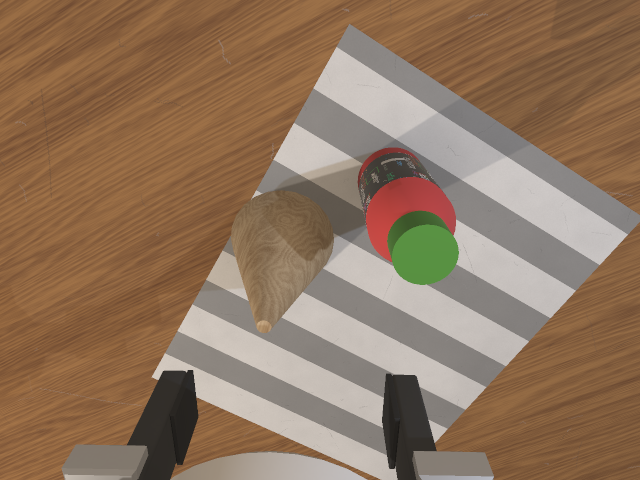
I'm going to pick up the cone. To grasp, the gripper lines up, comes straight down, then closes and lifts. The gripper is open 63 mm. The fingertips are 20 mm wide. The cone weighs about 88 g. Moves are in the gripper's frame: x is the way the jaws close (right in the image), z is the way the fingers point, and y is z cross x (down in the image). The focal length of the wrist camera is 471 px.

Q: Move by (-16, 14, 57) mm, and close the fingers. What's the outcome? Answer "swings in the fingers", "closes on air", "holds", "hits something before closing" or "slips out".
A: closes on air
